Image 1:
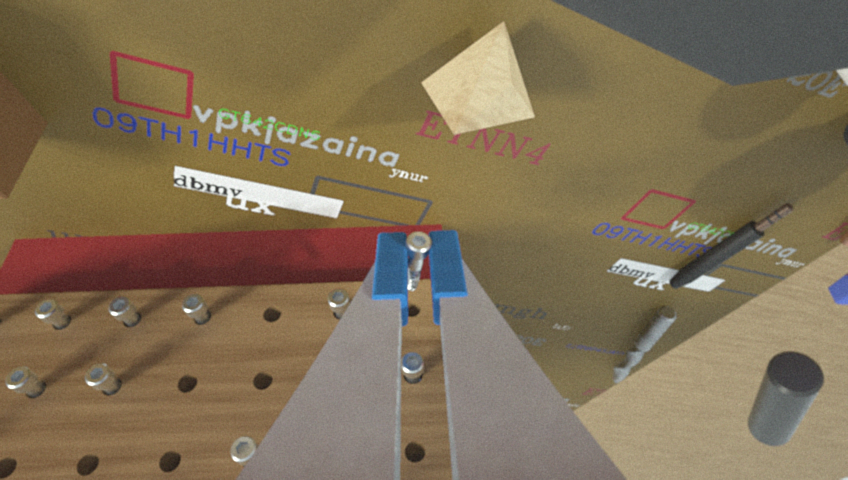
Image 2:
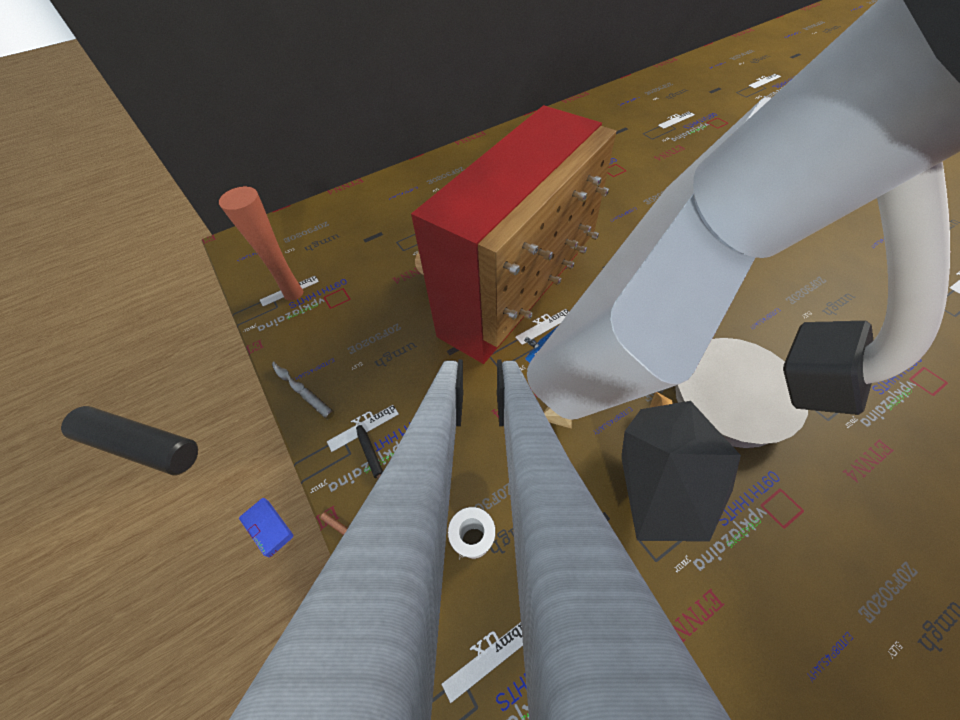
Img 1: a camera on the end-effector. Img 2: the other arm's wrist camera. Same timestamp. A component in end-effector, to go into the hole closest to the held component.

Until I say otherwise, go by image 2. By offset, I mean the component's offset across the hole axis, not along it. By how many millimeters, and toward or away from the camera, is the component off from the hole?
2 mm toward the camera.
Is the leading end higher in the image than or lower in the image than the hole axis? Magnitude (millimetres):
higher, 1 mm
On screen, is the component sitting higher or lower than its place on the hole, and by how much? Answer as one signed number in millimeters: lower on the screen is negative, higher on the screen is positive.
+1 mm
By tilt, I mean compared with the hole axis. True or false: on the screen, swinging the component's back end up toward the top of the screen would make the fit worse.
False
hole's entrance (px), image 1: [411, 309]
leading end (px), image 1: [410, 284]
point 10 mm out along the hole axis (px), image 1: [410, 292]
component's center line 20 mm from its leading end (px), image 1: [419, 241]
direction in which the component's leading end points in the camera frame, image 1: [-0.12, 0.60, 0.79]
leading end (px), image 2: [525, 338]
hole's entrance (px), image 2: [505, 329]
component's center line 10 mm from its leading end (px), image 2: [536, 346]
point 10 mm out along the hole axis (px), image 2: [516, 335]
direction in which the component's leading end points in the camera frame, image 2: [-0.72, -0.56, 0.41]
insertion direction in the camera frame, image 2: [-0.81, -0.47, 0.36]
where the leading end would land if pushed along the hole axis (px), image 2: [504, 327]
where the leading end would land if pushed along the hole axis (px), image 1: [412, 316]
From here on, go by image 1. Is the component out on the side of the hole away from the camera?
No
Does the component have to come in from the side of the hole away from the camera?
No
